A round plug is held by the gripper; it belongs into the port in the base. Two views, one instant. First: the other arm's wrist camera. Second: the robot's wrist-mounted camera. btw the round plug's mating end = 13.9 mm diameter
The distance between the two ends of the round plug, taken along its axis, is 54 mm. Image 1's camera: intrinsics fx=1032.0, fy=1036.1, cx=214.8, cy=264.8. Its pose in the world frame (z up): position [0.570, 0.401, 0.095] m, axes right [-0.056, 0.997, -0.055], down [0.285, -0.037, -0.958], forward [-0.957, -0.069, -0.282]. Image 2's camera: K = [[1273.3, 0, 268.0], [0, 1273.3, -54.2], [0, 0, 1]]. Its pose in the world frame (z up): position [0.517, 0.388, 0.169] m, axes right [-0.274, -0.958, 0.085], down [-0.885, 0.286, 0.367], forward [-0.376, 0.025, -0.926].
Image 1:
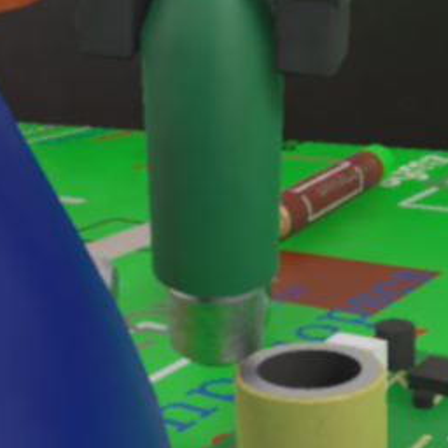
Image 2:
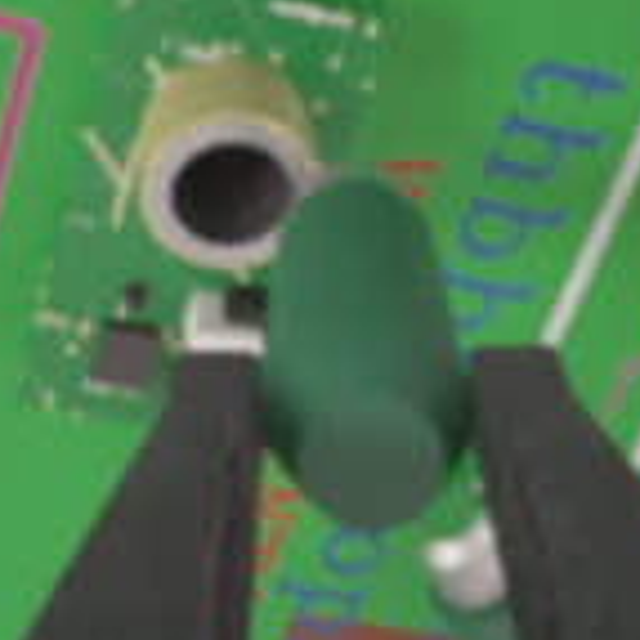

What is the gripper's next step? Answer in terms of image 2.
Swing the round plug's back end 5° to the right and 13° further from the camera, pivoting on its tip. Shift the round plug 1.4 cm to the left and 0.4 cm nearer to the camera. Then slide it straight in.

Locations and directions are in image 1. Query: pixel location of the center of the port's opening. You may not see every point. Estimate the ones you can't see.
[309, 368]

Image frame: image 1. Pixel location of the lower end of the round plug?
[216, 347]

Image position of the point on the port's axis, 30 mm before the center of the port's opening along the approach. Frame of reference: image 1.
[302, 154]

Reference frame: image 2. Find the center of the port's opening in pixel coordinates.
[230, 194]

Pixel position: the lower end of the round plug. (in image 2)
[352, 209]

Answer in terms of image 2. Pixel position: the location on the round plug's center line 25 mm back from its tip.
[359, 301]

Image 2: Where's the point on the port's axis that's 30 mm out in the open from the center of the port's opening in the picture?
[249, 365]

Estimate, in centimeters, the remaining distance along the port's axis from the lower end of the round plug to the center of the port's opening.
0.1 cm

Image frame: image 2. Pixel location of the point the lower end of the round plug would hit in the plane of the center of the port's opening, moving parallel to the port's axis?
[350, 203]

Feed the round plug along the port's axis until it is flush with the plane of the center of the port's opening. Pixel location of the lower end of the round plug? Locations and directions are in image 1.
[216, 355]

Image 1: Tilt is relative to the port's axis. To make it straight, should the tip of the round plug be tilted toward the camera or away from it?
The tip should be tilted 14° toward the camera.

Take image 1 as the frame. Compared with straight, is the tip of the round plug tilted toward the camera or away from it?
The tip is tilted 14° away from the camera.
